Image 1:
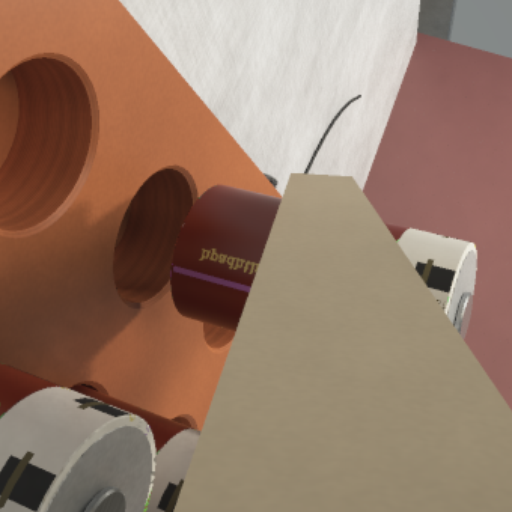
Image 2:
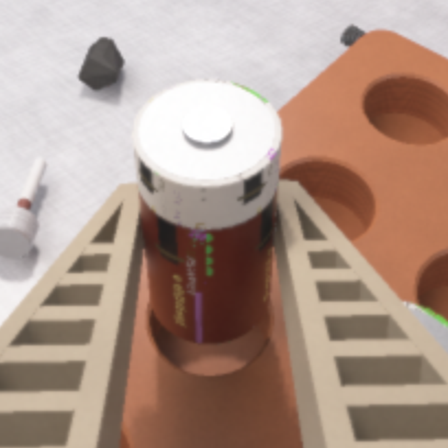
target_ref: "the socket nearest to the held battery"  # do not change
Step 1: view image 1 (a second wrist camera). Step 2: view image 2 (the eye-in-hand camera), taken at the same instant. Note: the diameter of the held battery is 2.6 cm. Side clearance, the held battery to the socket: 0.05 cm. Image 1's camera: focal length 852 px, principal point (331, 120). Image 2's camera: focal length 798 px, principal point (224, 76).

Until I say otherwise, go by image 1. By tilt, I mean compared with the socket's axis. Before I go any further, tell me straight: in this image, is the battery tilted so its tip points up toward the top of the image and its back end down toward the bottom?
No
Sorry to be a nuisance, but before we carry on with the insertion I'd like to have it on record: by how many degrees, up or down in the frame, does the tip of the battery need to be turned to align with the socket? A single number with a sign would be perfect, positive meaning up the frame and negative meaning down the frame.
+2°
